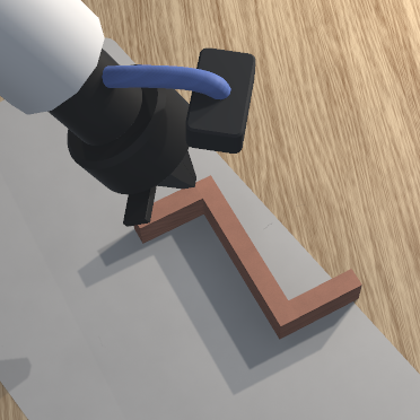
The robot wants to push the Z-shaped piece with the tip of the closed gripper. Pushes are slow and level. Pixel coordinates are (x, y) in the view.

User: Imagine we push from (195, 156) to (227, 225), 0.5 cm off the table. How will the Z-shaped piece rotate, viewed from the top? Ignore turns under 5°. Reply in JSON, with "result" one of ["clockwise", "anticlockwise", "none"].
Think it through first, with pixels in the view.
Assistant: In the view, it goes mostly down.
The center of mass is at (244, 255). Projected to the push's height, it's at (244, 260).
The push's line passes through the center of mass.
Pushing down, through the center of mass, slides it with almost no turn.
Answer: {"result": "none"}
